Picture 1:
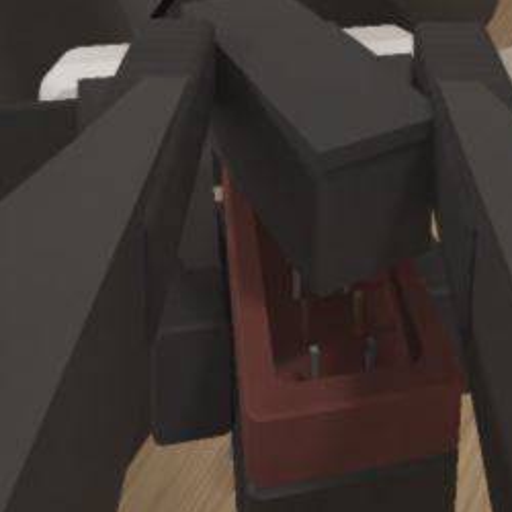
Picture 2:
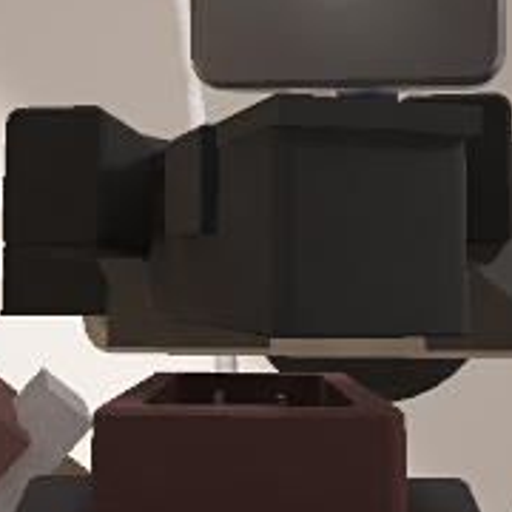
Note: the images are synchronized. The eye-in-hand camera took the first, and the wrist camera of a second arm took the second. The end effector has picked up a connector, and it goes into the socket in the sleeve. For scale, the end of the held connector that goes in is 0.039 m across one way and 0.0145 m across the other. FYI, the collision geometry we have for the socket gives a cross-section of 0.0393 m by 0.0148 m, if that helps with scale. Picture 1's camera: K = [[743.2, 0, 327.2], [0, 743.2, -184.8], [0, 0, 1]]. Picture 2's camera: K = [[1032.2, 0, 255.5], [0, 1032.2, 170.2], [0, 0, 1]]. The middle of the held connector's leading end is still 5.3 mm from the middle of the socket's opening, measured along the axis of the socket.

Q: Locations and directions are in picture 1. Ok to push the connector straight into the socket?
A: Not yet. Swing the connector's back end 2° closer to the camera, pivoting on its leading end. Twist it 18° clockwise, as seen from its back end. Move the connector 3.1 mm right and 3.0 mm closer to the camera. Then push it straight in.
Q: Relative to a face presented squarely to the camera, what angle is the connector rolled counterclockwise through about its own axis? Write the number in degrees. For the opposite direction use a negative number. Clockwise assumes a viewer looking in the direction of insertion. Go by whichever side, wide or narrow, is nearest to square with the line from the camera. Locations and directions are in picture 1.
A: 27
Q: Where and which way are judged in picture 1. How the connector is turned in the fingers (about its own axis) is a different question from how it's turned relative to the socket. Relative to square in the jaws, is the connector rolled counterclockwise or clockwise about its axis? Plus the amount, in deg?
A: 28° counterclockwise
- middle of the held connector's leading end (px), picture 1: [293, 172]
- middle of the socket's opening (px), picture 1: [317, 227]
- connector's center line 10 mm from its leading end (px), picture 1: [293, 96]
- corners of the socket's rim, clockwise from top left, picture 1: [243, 138], [343, 128], [427, 361], [276, 385]
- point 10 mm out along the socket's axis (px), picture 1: [318, 152]
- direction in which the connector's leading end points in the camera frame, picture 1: [-0.01, 0.99, 0.13]
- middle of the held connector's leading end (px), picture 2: [279, 324]
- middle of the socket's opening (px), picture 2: [249, 386]
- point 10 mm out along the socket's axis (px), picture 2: [250, 270]
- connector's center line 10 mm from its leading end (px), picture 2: [280, 205]
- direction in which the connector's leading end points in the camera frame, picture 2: [-0.01, 0.99, -0.10]
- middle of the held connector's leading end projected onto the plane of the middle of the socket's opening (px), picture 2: [279, 389]
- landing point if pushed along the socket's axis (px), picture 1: [292, 210]
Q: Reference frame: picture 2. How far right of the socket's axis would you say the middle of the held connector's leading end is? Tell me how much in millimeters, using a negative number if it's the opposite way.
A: 2.6
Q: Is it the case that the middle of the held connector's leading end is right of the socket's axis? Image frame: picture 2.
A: yes
